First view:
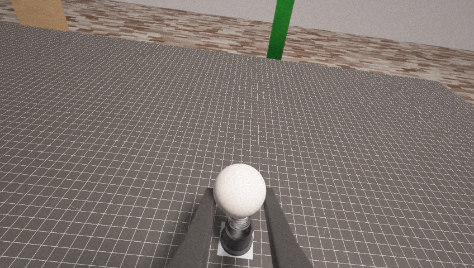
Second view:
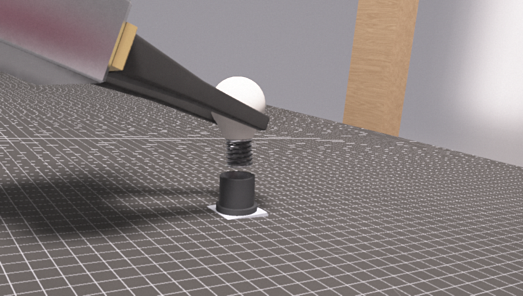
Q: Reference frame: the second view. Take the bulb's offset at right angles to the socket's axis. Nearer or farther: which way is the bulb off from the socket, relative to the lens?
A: Farther

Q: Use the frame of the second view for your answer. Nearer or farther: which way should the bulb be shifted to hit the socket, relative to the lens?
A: Nearer

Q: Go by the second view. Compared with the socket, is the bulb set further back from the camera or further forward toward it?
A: Further back

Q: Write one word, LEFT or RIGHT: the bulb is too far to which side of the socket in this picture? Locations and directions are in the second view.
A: RIGHT

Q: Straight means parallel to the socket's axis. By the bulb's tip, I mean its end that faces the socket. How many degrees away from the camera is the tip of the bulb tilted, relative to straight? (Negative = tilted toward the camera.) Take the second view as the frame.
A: -5.8°

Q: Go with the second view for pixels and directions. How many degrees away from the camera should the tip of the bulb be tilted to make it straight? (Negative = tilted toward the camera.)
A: 5.8°

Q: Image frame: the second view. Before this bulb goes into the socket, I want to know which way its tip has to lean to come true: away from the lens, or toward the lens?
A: Away from the lens

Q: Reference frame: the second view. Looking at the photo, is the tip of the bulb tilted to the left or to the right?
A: To the right.

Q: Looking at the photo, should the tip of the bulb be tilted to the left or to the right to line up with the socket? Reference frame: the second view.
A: To the left.

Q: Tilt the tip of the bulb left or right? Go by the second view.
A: Left
